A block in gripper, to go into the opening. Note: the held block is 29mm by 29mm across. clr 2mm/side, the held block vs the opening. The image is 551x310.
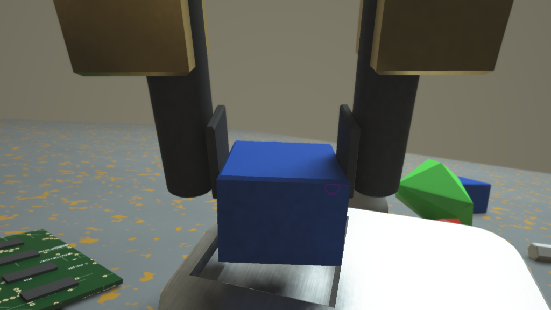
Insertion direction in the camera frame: [0.00, 0.91, 0.42]
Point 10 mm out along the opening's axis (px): (278, 212)
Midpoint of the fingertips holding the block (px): (282, 182)
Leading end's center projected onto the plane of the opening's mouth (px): (279, 242)
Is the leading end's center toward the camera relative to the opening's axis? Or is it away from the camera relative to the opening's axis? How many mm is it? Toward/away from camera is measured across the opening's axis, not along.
Toward, 0.1 mm
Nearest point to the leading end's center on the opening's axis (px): (278, 233)
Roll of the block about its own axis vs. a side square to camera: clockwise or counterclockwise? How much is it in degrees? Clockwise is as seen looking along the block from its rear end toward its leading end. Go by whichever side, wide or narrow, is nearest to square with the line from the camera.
Counterclockwise, 1°
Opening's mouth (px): (278, 242)
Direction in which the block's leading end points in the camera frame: [-0.04, 0.95, 0.32]
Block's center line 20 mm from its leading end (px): (283, 165)
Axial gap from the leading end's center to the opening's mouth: 3.2 mm
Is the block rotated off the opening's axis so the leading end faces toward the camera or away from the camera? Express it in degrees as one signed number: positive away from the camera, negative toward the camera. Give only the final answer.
-7
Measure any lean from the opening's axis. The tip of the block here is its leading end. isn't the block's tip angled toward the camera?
yes
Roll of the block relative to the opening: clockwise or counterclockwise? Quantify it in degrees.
Counterclockwise, 15°
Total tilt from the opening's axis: 7°
